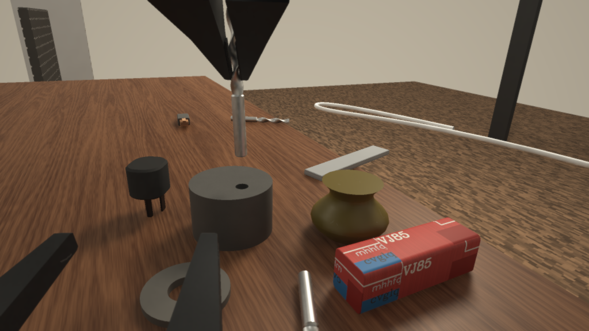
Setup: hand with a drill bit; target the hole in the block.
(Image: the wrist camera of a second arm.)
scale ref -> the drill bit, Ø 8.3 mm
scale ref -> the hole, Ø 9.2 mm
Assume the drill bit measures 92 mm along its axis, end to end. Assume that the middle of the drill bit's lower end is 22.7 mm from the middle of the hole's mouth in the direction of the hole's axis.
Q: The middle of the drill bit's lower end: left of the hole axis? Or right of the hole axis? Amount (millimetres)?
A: 0.0 mm

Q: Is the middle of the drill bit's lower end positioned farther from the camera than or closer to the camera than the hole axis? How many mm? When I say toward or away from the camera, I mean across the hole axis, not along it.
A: farther, 0.8 mm

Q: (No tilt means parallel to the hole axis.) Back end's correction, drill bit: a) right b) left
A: a

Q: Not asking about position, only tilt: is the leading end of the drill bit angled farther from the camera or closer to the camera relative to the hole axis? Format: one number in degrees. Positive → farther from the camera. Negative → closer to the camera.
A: -2
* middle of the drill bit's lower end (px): (241, 155)
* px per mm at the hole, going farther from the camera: 0.6
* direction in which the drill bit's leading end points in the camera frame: [0.01, 0.94, 0.34]
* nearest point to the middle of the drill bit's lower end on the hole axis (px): (241, 156)
